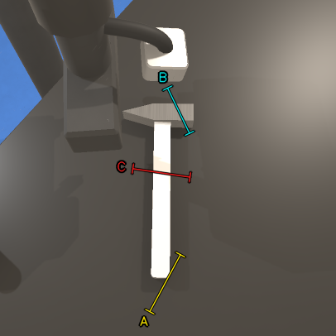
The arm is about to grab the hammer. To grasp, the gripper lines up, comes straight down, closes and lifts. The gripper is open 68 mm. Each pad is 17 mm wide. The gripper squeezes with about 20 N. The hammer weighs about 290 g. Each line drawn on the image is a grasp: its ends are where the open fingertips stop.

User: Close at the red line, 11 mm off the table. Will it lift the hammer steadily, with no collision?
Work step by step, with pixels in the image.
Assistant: Open fingertips: [132, 168] and [189, 177]
Way in: clear.
The fingers overlap it by 6 mm from their tips.
Width at the pads: 21 mm
Once gripped, the pads press on it head-on.
Weight: about 290 g
Center of mass: [164, 124], 62 mm horizontally from the middle of where it's gripped
The pads can hold that.
Answer: Yes.
